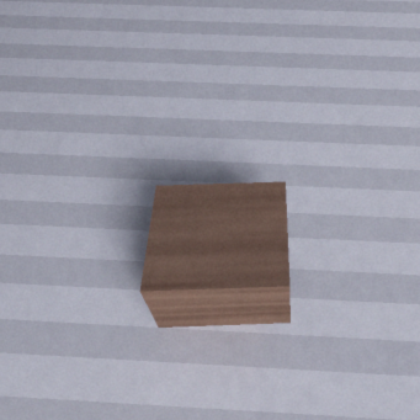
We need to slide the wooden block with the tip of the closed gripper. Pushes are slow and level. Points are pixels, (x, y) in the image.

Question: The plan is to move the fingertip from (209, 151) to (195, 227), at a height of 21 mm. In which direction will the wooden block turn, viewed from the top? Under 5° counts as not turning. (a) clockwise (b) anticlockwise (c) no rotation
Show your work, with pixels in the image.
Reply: In the image, it goes mostly down.
The center of mass is at (222, 253). Projected to the push's height, it's at (220, 241).
The push's line passes left of the center of mass.
Pushing down, left of the center of mass, turns it counterclockwise.
Answer: b
